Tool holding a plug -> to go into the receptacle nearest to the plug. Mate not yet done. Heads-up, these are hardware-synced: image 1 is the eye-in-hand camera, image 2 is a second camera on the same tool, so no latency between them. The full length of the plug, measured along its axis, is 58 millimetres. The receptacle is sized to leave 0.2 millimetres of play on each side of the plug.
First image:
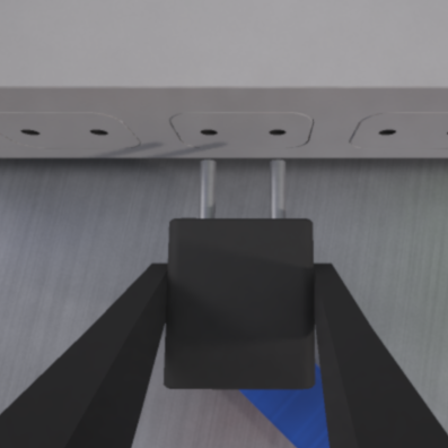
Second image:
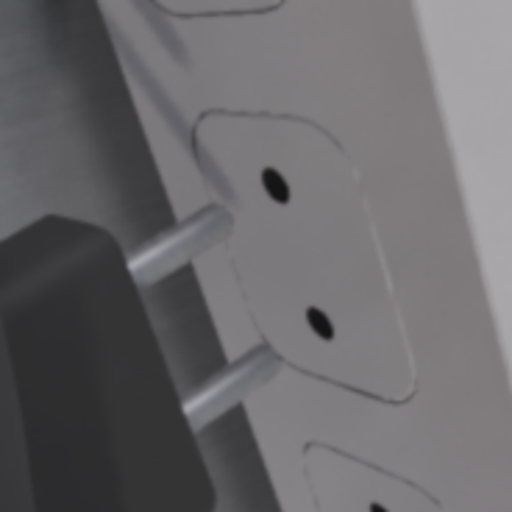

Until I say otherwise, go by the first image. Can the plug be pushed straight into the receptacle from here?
Yes. It's lined up and straight, so guide it straight in.
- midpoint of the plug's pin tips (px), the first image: (242, 160)
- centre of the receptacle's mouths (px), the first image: (243, 132)
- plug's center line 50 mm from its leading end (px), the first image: (240, 350)
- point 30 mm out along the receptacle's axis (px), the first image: (242, 240)
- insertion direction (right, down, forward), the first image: [0.00, -0.99, 0.16]
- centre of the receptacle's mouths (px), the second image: (298, 256)
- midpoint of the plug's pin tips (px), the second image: (248, 288)
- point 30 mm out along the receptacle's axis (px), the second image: (99, 385)
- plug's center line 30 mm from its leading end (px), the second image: (40, 423)
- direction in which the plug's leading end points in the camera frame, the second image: [0.80, -0.47, 0.37]
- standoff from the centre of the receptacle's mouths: 8 mm
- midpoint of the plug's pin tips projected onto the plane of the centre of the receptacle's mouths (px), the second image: (298, 256)
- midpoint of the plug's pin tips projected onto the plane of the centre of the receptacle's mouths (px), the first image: (243, 132)
